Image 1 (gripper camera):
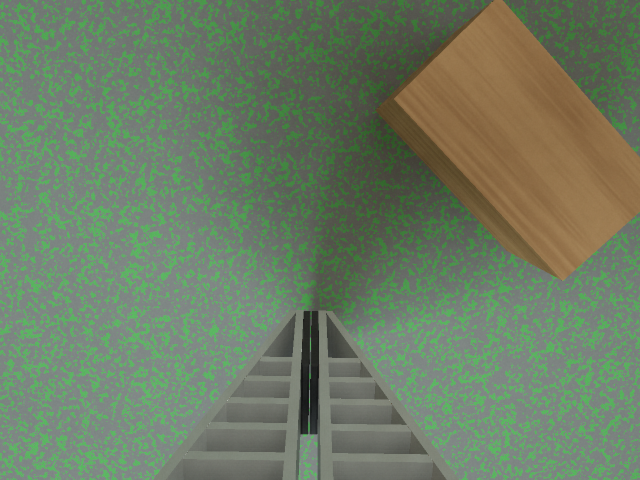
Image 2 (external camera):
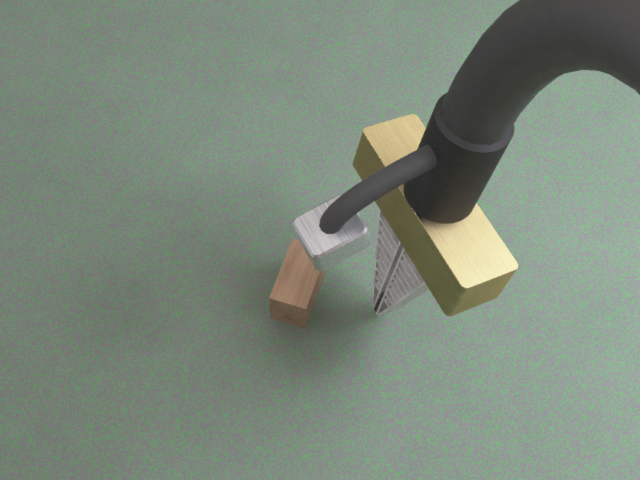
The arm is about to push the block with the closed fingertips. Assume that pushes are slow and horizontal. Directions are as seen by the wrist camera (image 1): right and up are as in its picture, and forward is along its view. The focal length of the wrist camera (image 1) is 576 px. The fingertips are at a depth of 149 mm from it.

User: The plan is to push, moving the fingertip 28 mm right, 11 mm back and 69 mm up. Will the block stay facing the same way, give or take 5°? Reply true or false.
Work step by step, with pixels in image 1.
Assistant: The push goes from (310, 341) to (425, 64).
In image 1, it goes mostly up.
The center of mass is at (503, 144). Projected to the push's height, it's at (497, 144).
The push's line passes left of the center of mass.
Pushing up, left of the center of mass, turns it clockwise.
Answer: false

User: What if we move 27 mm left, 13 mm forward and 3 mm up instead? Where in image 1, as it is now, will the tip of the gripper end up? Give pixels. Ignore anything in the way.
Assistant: (217, 322)

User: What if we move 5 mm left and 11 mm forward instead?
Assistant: (291, 334)

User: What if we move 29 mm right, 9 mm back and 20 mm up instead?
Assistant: (429, 264)

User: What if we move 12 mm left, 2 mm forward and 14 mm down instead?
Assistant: (266, 392)
